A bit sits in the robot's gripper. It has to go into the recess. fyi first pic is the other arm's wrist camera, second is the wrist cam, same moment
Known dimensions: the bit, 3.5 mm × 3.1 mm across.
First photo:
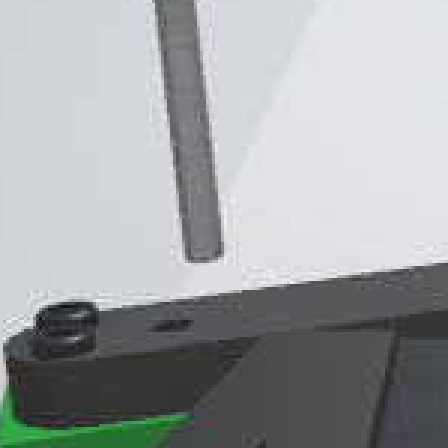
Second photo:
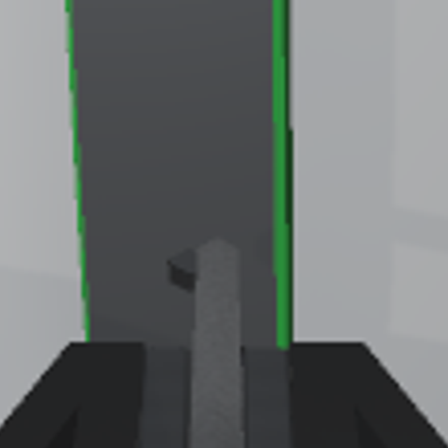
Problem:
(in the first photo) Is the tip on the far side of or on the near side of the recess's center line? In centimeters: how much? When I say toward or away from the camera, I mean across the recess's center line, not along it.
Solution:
near side, 0.3 cm

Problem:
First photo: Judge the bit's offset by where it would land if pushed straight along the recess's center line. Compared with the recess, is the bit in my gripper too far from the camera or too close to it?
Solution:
It's too close to the camera.

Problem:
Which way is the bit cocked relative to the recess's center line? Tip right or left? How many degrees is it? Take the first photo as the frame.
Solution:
0°

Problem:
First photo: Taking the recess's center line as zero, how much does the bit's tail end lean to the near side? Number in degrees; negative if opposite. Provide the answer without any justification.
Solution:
0

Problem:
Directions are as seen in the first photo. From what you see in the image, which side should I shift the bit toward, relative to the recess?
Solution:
The left

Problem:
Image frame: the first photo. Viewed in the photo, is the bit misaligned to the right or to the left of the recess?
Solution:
Right

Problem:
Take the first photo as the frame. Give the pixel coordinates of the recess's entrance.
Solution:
[173, 325]

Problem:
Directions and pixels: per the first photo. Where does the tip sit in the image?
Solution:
[205, 258]

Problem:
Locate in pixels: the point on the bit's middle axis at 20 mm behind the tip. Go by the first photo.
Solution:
[179, 43]

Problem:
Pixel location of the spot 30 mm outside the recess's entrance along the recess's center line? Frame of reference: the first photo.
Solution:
[134, 5]

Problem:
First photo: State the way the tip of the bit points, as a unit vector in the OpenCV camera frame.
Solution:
[0.08, 0.98, 0.16]

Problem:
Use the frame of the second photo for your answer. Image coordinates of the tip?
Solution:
[217, 257]

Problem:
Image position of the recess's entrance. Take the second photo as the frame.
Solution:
[189, 270]

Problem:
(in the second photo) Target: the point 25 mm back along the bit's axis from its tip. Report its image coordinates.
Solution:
[216, 405]

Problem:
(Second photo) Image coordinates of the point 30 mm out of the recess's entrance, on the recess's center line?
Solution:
[179, 446]

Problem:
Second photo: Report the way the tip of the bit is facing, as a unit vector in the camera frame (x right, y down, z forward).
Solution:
[0.00, -0.28, 0.96]

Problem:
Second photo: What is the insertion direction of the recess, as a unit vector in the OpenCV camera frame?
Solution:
[0.00, -0.28, 0.96]

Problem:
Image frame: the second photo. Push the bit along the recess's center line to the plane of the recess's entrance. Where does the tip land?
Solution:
[217, 229]

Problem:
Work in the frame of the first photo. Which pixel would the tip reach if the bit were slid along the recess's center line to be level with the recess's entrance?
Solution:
[213, 327]
